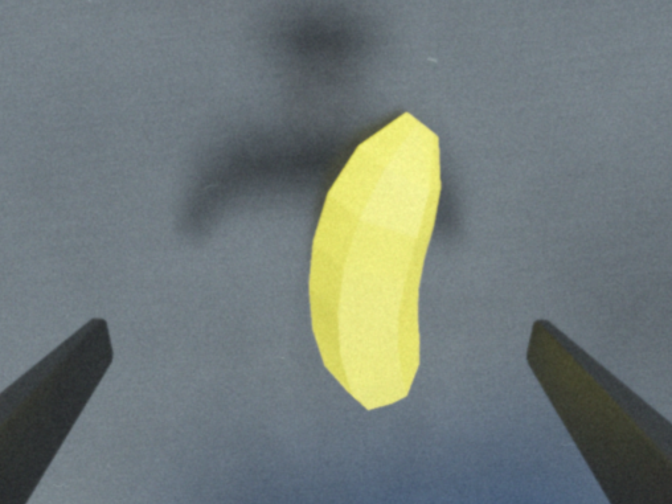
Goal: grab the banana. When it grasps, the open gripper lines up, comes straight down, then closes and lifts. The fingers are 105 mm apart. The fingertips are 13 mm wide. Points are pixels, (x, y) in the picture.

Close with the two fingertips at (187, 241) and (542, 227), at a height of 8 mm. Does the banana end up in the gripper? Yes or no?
Yes
